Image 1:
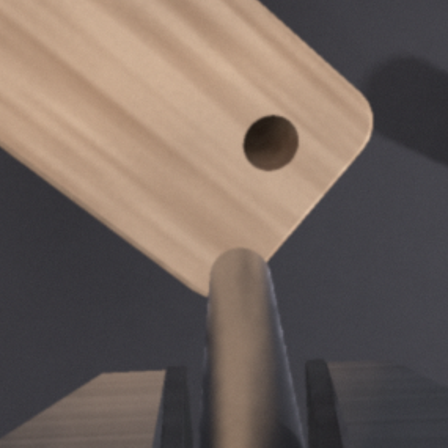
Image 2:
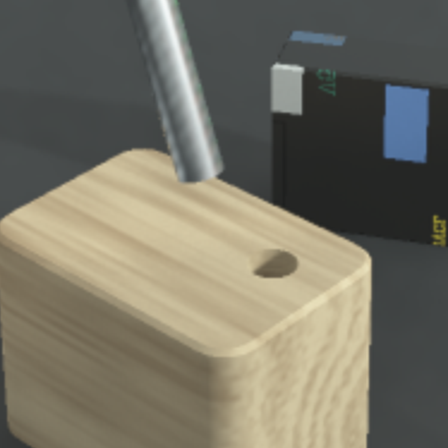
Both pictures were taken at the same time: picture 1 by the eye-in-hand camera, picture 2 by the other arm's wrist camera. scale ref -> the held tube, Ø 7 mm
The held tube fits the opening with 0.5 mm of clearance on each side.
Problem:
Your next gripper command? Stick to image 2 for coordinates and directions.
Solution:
Swing the held tube's back end 14.3° to the right and 11.1° nearer to the camera, pivoting on its leading end. Move the held tube 11 mm to the right and 9 mm further from the camera. Then slide it straight in.
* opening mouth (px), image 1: (271, 143)
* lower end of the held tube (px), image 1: (240, 277)
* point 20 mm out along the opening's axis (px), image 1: (322, 190)
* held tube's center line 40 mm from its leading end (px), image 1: (249, 419)
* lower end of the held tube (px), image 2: (200, 173)
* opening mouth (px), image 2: (272, 263)
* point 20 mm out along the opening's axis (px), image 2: (272, 151)
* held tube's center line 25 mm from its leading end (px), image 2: (155, 13)
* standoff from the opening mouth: 22 mm
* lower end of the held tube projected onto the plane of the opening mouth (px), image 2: (202, 298)
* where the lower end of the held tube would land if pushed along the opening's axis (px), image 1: (197, 212)
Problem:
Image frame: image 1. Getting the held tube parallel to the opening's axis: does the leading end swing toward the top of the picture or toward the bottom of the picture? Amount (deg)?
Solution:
up, 10.5°
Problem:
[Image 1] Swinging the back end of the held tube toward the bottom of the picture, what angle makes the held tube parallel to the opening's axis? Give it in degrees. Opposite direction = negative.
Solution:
10.5
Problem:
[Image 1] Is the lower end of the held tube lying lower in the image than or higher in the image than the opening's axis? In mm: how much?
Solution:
lower, 9 mm
